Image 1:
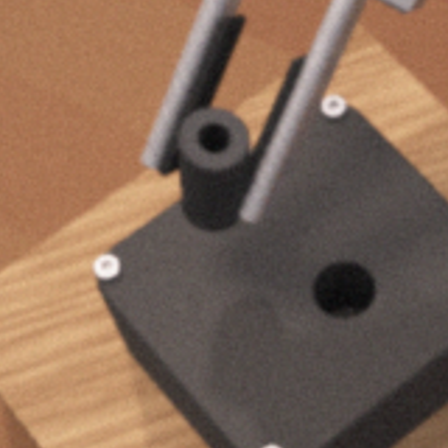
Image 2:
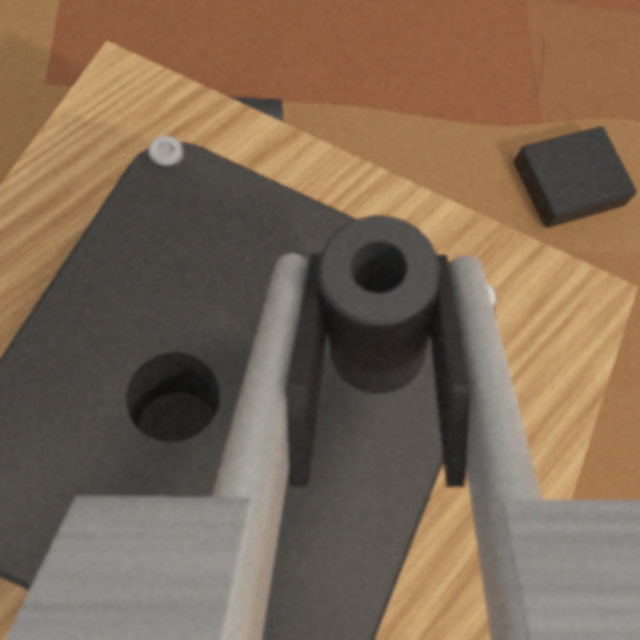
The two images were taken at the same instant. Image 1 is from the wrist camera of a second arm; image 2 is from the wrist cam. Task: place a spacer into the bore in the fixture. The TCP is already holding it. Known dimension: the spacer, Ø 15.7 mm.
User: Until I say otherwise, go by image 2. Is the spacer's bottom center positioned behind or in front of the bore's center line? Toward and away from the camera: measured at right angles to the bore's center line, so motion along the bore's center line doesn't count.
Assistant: behind

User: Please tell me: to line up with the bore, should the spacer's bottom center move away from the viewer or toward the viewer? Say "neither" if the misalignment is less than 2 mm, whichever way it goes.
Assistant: toward

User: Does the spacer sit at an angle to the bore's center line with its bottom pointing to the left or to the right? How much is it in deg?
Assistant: right, 10°

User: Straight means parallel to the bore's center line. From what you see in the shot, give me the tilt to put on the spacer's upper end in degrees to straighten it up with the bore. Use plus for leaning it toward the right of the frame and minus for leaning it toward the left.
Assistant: 10°

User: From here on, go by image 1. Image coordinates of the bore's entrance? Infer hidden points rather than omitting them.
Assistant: [344, 289]

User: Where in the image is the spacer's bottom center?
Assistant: [213, 202]

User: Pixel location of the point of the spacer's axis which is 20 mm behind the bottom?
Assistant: [213, 163]

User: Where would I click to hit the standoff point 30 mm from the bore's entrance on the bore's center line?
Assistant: [338, 230]

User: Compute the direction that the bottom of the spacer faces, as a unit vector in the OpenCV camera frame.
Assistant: [-0.14, 0.26, 0.96]

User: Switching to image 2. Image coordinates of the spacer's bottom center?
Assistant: [378, 346]

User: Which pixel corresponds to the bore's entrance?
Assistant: [173, 396]

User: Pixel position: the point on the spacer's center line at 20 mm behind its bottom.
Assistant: [378, 300]

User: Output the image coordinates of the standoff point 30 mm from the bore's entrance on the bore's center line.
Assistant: [166, 341]

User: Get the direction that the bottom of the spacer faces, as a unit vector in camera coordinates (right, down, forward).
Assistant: [-0.01, 0.42, 0.91]

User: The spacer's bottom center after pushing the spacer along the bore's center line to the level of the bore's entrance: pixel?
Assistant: [356, 386]

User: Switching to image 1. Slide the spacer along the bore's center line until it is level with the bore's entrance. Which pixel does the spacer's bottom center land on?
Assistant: [225, 248]
